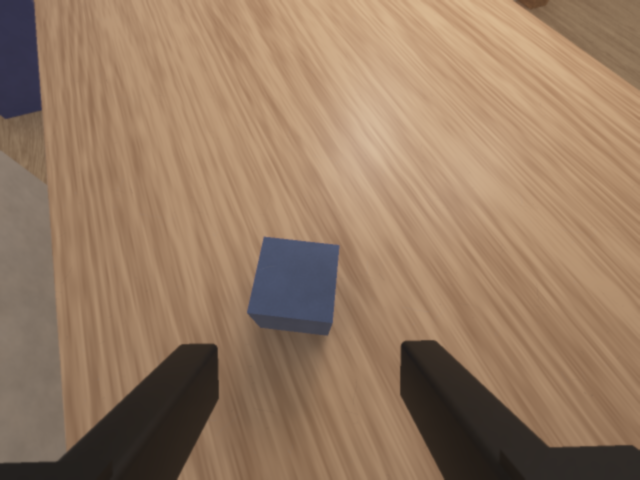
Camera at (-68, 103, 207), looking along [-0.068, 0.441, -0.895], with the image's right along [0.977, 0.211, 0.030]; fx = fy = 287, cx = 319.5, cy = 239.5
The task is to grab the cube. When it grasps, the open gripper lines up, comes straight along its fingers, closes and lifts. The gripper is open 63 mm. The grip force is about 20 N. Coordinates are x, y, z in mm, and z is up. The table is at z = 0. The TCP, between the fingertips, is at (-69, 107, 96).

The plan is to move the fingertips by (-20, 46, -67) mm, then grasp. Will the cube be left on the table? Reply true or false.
false

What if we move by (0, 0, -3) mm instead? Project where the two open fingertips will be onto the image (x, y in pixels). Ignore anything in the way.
(221, 372) and (397, 368)

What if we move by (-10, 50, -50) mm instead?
(259, 278) and (367, 278)

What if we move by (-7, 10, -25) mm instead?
(227, 346) and (370, 344)

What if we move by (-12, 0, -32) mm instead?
(214, 368) and (353, 365)

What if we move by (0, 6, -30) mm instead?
(243, 358) and (382, 356)

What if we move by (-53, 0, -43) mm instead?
(141, 349) and (270, 347)

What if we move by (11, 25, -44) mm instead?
(281, 328) and (401, 327)
